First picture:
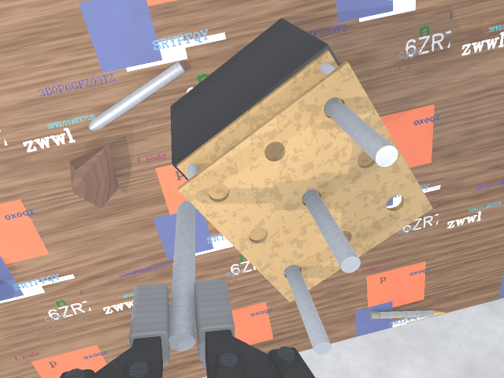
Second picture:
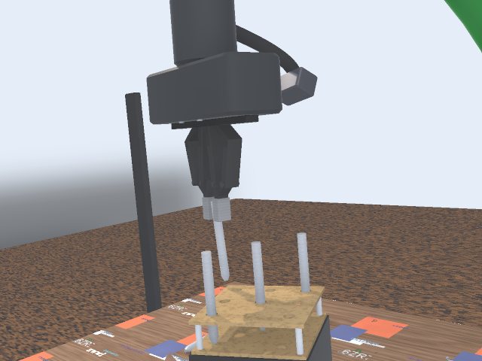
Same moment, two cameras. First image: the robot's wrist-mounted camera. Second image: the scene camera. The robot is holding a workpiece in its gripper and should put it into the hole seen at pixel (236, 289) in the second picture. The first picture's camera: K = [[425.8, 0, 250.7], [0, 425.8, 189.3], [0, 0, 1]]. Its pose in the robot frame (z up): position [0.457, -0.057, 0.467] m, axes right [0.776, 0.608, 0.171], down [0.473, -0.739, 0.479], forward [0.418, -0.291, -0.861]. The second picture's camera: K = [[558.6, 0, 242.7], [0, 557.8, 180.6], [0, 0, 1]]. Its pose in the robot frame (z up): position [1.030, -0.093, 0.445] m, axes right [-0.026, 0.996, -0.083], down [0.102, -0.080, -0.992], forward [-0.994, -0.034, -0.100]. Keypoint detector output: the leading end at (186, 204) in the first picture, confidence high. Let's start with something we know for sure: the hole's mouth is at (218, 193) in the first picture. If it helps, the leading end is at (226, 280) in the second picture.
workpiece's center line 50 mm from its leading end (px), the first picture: (183, 281)
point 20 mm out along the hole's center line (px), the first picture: (223, 216)
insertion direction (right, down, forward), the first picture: [-0.17, -0.48, 0.86]
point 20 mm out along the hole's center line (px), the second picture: (234, 268)
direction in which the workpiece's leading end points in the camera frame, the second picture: [0.14, 0.99, 0.06]
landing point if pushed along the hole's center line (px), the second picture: (226, 287)
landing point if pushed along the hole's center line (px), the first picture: (185, 196)

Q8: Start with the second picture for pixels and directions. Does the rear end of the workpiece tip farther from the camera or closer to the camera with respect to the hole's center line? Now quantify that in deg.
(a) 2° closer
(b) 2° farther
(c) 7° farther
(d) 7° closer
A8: b

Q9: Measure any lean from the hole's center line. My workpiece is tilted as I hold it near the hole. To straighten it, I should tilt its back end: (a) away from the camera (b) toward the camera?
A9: b

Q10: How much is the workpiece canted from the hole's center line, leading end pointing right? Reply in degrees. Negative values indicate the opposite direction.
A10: 3

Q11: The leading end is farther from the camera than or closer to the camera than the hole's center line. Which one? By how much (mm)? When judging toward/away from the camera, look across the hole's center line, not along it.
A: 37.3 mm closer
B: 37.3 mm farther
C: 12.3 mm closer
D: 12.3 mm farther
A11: D

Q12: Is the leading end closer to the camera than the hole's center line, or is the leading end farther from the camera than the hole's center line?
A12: farther

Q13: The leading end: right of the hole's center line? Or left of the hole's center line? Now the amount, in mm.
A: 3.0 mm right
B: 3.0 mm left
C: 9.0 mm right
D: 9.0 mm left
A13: D

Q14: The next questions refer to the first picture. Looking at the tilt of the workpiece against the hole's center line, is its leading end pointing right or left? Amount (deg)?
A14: right, 4°

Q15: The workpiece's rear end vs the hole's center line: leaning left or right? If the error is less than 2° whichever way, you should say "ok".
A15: left
